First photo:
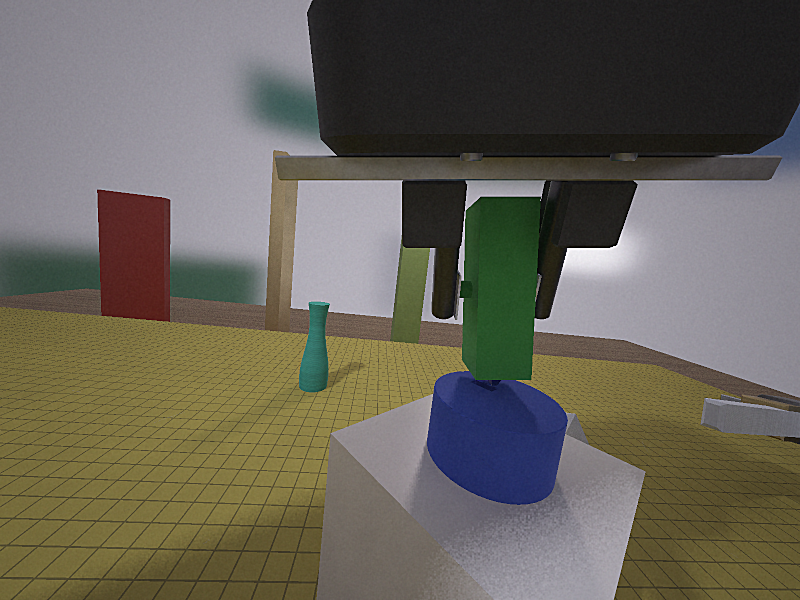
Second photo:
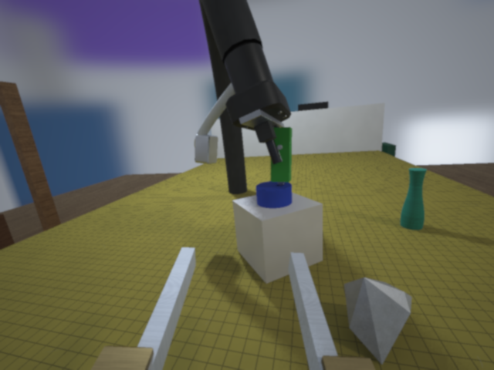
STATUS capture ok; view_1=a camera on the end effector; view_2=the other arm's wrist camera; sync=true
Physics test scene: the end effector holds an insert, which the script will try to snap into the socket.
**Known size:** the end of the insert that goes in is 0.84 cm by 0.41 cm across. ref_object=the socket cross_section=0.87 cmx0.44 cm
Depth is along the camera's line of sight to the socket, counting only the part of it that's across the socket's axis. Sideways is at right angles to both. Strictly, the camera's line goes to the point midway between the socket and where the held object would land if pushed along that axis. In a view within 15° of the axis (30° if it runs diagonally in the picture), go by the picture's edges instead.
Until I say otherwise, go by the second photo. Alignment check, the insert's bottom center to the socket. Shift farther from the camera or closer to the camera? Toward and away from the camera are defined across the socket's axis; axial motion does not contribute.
Farther

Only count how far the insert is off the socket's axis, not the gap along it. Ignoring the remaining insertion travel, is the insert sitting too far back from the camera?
No.

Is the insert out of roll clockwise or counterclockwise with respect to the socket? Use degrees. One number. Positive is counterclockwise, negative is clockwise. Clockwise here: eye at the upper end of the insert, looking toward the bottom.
-44

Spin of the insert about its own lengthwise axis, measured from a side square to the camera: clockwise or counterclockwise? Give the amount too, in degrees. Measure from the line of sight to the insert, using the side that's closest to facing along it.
Hard to tell from this view: somewhere between 25° clockwise and 41° counterclockwise. A closer look or another angle would help.

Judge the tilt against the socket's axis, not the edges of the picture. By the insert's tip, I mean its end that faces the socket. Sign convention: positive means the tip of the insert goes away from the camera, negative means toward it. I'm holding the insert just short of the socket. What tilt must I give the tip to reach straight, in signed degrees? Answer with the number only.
6

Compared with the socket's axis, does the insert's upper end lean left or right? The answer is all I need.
Right

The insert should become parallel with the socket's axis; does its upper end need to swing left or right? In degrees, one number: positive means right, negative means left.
-3
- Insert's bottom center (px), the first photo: (492, 383)
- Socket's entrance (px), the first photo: (483, 385)
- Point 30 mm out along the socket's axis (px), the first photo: (496, 308)
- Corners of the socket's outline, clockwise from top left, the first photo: (470, 382), (477, 379), (497, 388), (491, 391)
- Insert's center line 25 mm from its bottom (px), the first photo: (494, 319)
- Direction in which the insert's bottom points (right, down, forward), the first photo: [0.00, 0.99, 0.10]
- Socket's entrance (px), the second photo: (280, 184)
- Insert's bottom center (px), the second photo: (281, 185)
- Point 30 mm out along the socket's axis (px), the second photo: (279, 160)
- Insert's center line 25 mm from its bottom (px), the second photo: (281, 164)
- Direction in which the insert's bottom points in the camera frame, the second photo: [0.02, 0.99, 0.16]
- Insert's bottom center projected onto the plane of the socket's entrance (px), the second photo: (281, 185)
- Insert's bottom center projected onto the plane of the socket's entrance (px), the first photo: (492, 384)
